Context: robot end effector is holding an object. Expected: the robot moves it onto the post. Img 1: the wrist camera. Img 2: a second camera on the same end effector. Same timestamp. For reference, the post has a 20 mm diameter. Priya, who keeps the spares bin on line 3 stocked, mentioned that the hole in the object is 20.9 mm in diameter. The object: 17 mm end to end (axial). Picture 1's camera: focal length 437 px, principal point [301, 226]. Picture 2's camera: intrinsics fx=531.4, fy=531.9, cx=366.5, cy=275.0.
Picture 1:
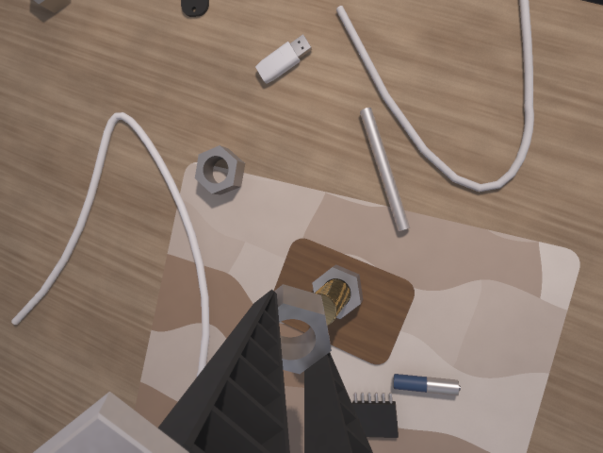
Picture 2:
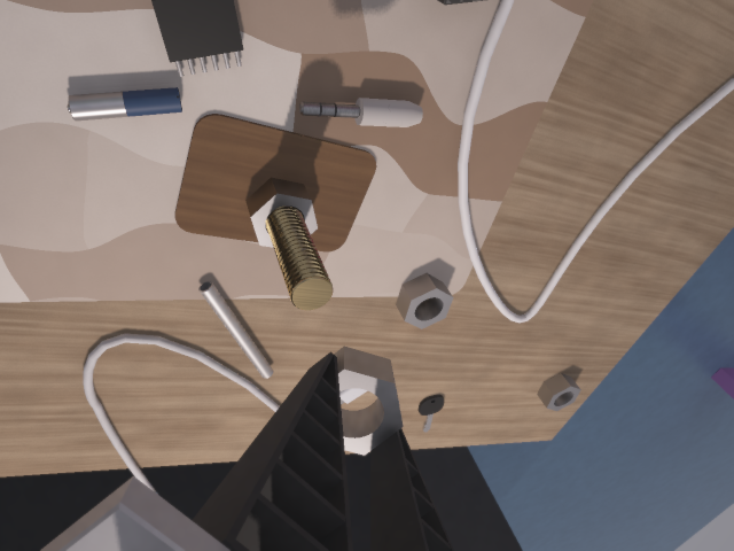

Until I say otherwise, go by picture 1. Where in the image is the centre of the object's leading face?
[290, 318]
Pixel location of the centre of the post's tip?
[319, 310]
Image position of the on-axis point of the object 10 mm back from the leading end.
[291, 330]
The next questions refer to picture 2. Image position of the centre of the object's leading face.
[353, 387]
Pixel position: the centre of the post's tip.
[312, 294]
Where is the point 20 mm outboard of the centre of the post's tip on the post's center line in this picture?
[324, 325]
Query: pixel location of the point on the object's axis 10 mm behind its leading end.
[354, 402]
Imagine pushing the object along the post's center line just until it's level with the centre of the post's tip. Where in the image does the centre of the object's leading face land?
[321, 303]
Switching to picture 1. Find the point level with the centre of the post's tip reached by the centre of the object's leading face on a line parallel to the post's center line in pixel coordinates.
[313, 299]
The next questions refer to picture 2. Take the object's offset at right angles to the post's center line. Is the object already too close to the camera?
No
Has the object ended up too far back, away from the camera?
Yes
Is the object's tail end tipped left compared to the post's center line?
Yes
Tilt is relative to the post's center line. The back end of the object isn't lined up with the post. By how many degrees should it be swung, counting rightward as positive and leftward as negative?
+11°
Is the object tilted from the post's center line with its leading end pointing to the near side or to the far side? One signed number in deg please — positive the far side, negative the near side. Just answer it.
23
